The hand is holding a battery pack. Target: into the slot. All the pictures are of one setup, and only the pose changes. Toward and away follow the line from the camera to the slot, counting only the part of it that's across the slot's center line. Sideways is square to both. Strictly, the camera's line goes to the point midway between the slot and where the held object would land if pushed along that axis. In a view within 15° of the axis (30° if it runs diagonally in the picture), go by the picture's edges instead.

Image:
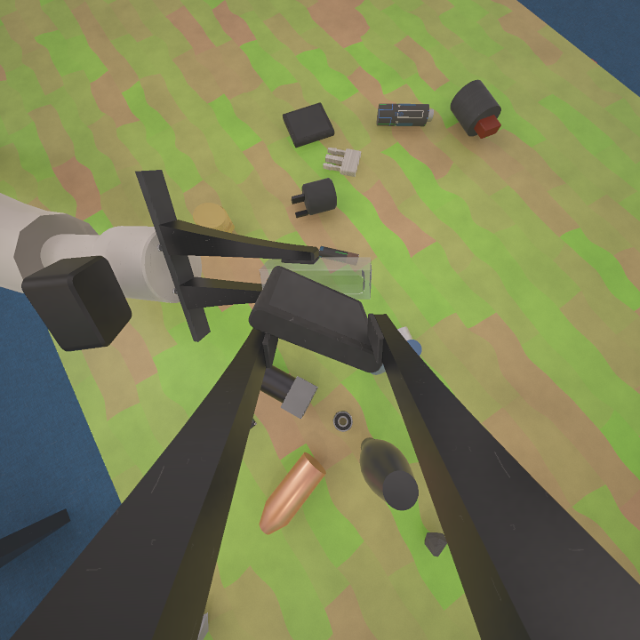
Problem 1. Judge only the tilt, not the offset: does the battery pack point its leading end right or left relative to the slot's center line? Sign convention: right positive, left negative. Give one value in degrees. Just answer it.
-6
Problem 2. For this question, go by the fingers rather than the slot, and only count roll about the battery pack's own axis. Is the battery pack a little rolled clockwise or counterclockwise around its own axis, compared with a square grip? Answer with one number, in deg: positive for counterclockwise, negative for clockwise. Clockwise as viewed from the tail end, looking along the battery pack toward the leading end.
-28
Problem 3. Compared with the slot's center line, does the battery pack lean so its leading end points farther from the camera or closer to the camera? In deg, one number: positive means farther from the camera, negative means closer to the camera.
7
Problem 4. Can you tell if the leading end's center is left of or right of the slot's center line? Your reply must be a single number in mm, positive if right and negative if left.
3.0
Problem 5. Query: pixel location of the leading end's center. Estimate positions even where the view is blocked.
(317, 290)
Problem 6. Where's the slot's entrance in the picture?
(314, 284)
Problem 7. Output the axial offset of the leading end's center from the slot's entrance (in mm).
3.3

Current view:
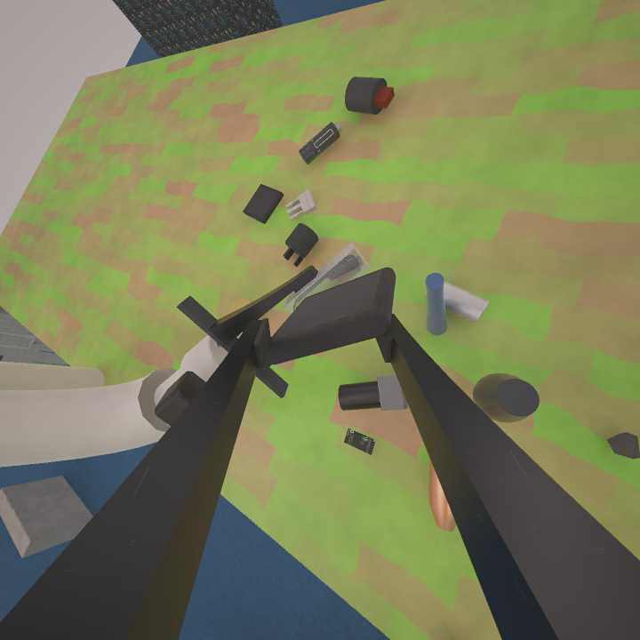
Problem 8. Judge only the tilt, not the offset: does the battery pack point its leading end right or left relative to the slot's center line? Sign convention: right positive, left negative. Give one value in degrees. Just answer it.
15
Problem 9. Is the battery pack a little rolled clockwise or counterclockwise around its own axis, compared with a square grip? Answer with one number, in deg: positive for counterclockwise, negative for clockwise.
24
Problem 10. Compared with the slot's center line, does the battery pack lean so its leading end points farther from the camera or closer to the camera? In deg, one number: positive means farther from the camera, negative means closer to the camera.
-1
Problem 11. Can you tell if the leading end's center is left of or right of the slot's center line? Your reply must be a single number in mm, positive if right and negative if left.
13.5
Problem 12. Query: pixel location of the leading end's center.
(346, 290)
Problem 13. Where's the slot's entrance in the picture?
(325, 289)
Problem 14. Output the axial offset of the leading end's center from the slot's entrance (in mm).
35.1

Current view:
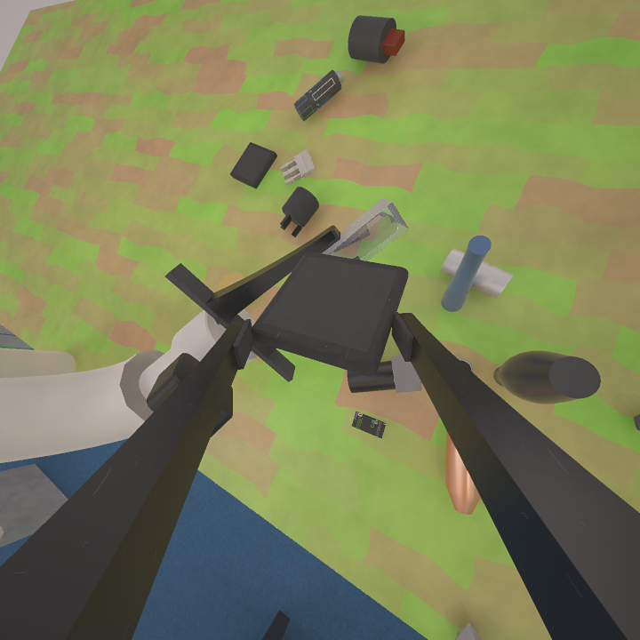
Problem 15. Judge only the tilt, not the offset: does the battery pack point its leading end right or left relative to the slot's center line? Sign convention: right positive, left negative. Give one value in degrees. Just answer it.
34
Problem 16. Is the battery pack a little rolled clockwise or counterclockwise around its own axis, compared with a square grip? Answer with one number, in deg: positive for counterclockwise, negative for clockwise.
5
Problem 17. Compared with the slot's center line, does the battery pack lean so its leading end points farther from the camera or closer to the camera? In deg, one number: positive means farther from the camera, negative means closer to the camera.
-6
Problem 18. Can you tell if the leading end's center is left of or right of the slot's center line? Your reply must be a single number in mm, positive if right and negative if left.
-3.1
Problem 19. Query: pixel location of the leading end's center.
(353, 265)
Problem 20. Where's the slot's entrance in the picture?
(353, 253)
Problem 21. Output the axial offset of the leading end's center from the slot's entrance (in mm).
19.2

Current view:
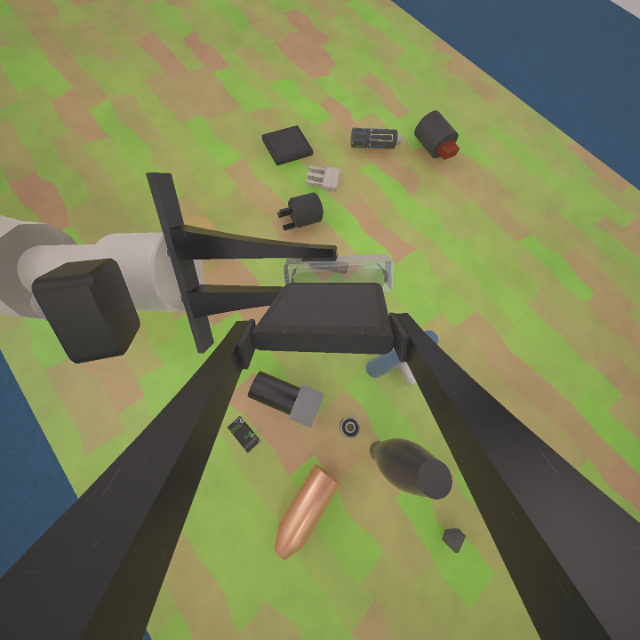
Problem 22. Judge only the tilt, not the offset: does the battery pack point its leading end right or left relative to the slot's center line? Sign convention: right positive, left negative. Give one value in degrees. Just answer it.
8
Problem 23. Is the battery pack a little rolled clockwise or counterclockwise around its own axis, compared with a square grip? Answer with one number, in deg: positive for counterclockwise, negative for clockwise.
0
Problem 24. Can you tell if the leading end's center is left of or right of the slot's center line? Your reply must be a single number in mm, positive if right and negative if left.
-5.3
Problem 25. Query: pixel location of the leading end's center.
(332, 290)
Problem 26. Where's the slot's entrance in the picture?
(339, 280)
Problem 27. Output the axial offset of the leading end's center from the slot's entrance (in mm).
8.4

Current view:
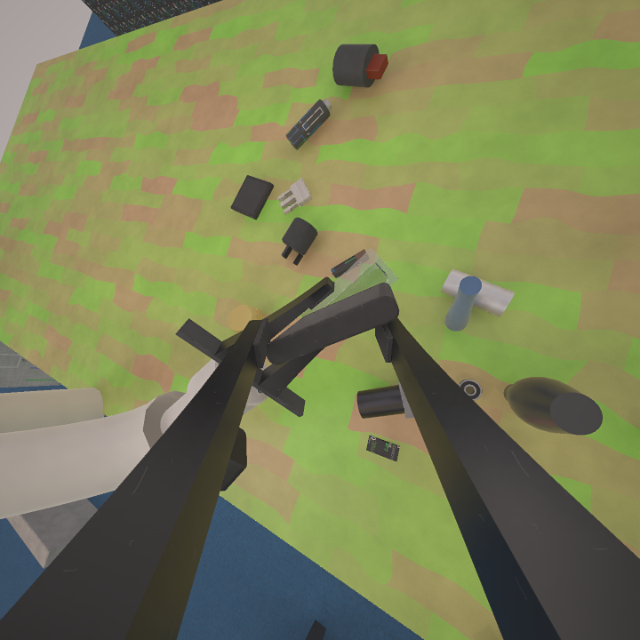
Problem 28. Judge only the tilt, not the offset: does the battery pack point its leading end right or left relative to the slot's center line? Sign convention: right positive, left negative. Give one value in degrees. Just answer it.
9
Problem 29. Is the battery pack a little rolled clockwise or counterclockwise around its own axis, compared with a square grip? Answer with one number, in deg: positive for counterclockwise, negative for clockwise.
22
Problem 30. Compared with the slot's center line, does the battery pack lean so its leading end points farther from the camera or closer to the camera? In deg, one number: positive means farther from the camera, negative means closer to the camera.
19
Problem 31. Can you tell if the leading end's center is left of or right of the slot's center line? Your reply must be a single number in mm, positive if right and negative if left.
-1.9
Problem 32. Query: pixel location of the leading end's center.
(345, 307)
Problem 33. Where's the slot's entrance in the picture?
(347, 305)
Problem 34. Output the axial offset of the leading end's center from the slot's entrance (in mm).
6.2
